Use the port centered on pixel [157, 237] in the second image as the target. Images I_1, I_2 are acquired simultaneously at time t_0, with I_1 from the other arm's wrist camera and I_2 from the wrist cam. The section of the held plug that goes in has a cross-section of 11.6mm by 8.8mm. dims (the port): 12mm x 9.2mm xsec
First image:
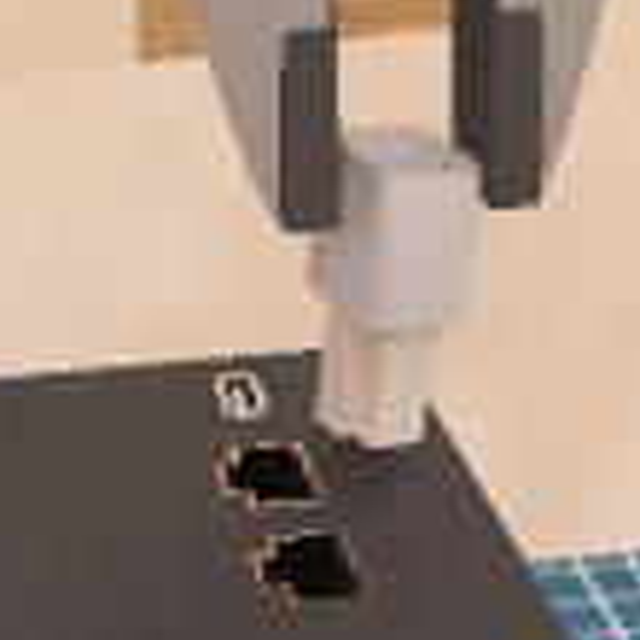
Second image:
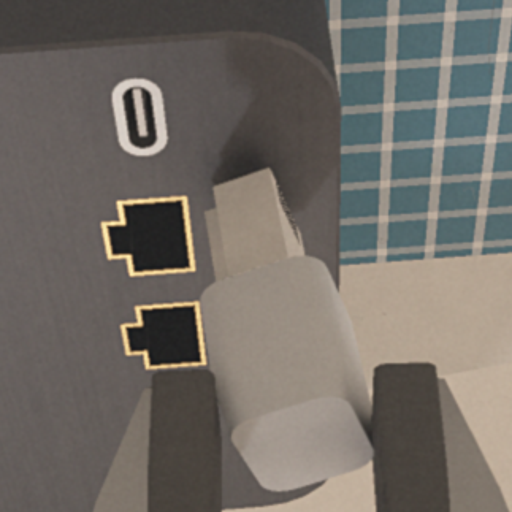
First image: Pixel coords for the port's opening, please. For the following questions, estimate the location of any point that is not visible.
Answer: [276, 474]
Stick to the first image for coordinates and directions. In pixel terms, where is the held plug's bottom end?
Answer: [368, 422]
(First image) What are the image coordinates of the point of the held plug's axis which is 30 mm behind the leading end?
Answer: [401, 172]
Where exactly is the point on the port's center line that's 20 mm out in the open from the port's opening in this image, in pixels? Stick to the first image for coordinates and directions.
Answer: [279, 308]
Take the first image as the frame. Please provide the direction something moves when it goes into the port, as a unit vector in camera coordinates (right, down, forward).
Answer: [-0.01, 0.83, 0.55]
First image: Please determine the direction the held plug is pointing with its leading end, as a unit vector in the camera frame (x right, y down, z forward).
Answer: [-0.09, 0.84, 0.54]
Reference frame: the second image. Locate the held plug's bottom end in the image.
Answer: [257, 209]
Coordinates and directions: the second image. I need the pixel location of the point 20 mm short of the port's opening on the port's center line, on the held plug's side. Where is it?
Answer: [161, 373]
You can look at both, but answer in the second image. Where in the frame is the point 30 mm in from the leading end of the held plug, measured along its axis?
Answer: [299, 424]
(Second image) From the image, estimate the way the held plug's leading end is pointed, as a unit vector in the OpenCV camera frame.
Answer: [-0.15, -0.78, 0.61]
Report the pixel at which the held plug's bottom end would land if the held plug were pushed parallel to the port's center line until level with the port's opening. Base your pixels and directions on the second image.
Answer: [256, 195]
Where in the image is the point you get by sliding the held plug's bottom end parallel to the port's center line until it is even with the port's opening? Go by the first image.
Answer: [367, 439]
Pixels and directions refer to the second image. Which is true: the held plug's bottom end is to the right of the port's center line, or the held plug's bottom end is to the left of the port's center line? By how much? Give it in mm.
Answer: right, 11.7 mm
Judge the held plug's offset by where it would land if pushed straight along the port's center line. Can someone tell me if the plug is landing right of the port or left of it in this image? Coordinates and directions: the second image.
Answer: It's landing right of it.
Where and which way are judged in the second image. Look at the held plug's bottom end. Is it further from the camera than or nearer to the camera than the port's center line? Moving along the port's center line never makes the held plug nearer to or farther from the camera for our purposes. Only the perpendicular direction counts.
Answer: nearer
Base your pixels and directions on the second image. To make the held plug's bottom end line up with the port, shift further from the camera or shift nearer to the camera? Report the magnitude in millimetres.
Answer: further, 6.1 mm
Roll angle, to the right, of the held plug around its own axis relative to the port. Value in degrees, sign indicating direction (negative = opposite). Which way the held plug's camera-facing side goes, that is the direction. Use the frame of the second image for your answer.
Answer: -16.0
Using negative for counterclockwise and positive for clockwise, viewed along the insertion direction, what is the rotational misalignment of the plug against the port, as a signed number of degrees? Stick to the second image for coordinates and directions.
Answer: -16.0°
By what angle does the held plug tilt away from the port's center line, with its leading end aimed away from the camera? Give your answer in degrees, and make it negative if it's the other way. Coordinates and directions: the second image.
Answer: 0.0
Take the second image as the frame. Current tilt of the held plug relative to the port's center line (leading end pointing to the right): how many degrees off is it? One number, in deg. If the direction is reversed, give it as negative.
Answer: -4.4
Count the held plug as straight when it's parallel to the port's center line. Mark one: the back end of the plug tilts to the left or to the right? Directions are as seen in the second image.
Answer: right
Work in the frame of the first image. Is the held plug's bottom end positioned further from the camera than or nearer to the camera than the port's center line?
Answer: further
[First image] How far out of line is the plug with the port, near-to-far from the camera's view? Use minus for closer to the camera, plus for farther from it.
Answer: +8.6 mm
